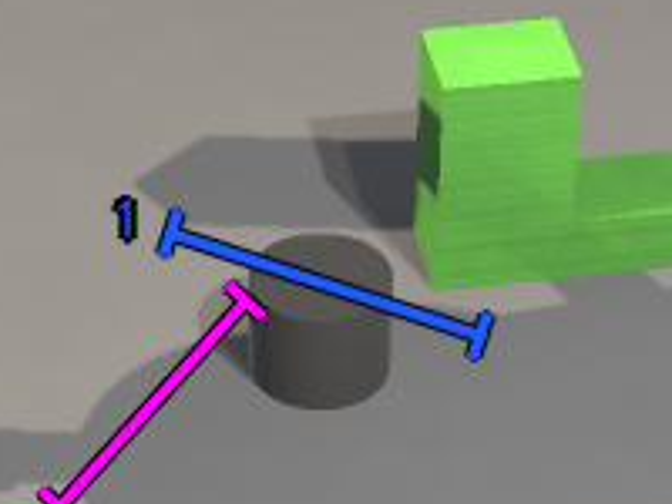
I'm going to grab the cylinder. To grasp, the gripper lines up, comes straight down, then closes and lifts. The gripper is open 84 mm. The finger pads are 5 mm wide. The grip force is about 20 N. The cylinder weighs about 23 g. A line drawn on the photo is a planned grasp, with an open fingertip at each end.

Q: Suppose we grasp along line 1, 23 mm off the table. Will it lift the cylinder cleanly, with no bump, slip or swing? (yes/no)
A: yes
